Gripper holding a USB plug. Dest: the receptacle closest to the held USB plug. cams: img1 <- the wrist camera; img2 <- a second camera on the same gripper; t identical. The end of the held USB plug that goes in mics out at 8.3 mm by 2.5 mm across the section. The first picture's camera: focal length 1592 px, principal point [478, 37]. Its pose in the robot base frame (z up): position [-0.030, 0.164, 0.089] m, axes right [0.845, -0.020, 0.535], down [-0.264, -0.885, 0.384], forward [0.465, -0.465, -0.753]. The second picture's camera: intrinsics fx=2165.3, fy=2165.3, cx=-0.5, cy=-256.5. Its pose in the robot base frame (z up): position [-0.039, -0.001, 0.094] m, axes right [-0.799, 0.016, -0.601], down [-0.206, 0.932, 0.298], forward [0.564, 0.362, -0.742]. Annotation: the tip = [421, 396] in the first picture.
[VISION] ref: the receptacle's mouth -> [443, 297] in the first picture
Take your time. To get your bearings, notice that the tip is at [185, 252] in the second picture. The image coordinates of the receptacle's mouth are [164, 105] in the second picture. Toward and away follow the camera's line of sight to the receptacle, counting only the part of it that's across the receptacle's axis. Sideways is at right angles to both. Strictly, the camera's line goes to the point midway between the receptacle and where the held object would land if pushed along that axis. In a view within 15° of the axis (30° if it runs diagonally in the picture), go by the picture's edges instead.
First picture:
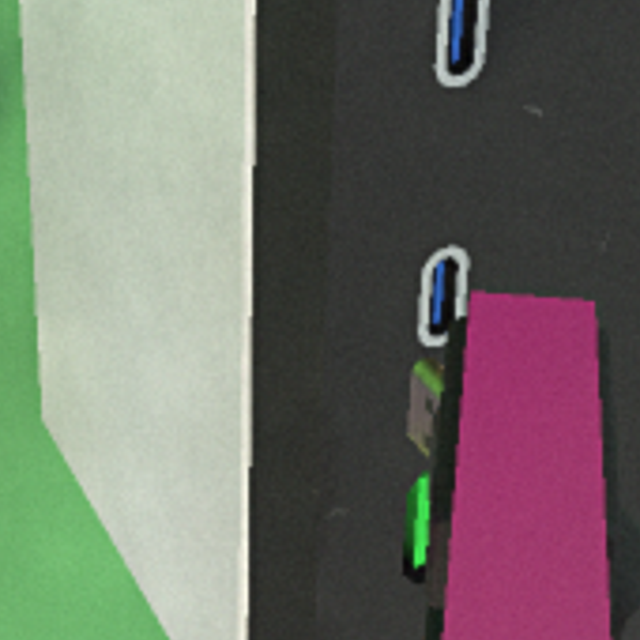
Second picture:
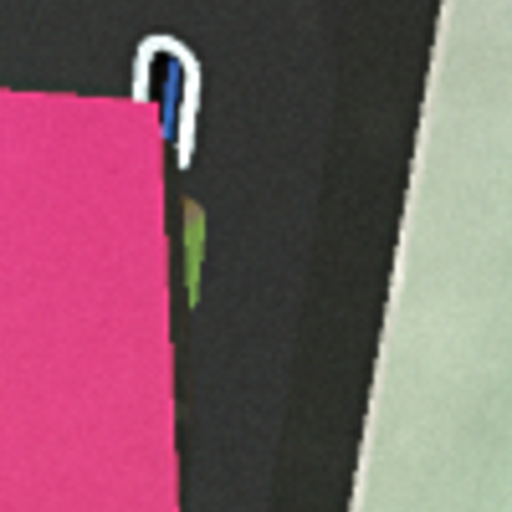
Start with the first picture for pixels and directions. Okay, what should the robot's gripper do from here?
Move the USB plug 0.0074 m right and 0.0060 m to the far side. Then slide it straight in.
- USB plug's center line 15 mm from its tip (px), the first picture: [519, 505]
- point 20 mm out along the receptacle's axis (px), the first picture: [567, 419]
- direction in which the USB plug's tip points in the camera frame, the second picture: [0.59, -0.30, 0.75]
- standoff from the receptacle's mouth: 0.0121 m
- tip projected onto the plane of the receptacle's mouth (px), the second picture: [284, 164]
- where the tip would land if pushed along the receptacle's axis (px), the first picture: [352, 321]
